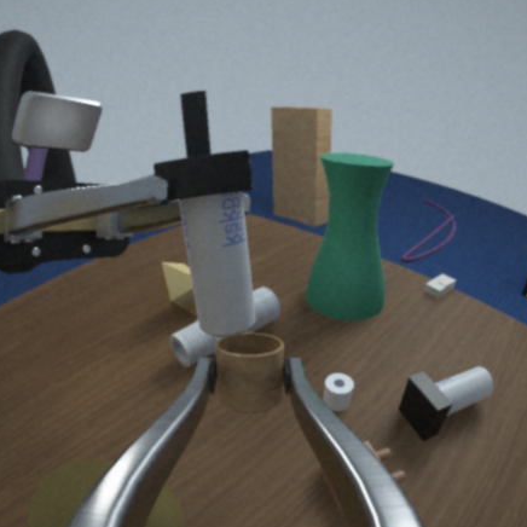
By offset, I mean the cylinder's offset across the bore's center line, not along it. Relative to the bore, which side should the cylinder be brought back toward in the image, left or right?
Right
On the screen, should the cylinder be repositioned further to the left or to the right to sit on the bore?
It should be repositioned further to the right.
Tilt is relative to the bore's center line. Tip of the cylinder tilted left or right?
Right
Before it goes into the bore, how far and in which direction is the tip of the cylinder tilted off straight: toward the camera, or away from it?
7° away from the camera
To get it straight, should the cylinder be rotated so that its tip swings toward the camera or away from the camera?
Toward the camera
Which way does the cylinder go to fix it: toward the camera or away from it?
Toward the camera, 4.0 mm.
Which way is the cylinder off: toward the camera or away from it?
Away from the camera, 4.0 mm.
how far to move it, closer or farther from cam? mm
closer, 4.0 mm
